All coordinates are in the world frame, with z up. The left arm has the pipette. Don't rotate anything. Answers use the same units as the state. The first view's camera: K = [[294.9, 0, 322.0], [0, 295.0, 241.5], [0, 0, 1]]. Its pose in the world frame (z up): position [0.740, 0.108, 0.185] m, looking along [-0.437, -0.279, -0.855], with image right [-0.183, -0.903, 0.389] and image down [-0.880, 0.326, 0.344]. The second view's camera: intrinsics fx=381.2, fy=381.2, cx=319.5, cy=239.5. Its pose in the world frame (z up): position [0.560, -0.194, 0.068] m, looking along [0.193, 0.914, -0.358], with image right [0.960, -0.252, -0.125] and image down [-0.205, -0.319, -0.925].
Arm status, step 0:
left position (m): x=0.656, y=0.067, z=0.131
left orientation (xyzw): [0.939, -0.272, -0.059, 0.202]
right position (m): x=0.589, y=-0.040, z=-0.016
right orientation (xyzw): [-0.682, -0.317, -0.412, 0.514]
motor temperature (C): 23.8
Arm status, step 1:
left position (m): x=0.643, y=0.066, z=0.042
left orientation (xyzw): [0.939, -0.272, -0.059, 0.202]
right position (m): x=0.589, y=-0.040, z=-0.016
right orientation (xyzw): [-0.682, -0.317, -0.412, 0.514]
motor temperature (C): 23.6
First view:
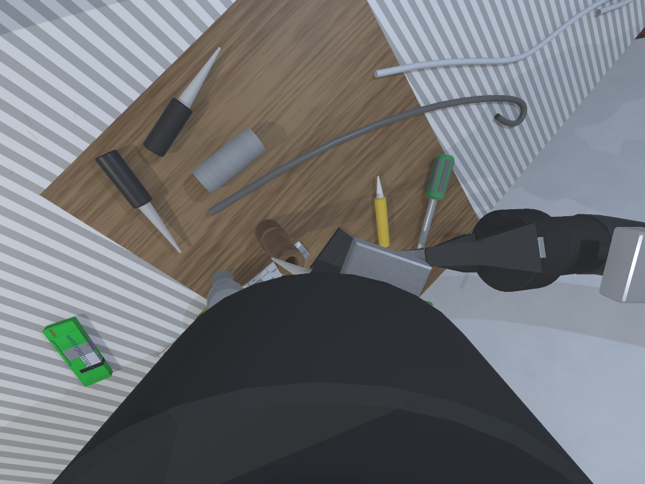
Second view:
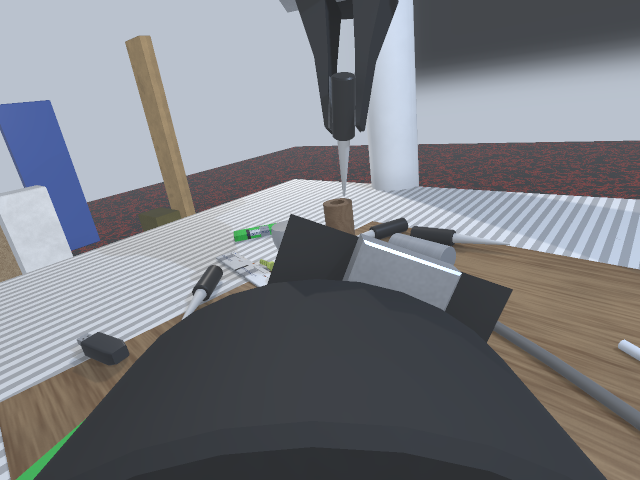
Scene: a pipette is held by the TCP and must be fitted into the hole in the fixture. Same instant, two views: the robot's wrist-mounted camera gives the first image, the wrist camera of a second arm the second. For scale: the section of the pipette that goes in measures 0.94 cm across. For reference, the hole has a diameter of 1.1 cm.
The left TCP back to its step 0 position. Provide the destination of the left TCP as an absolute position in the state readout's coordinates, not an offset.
x=0.656, y=0.067, z=0.131

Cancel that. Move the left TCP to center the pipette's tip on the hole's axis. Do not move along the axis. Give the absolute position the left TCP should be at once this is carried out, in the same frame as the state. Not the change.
x=0.634, y=0.053, z=0.042
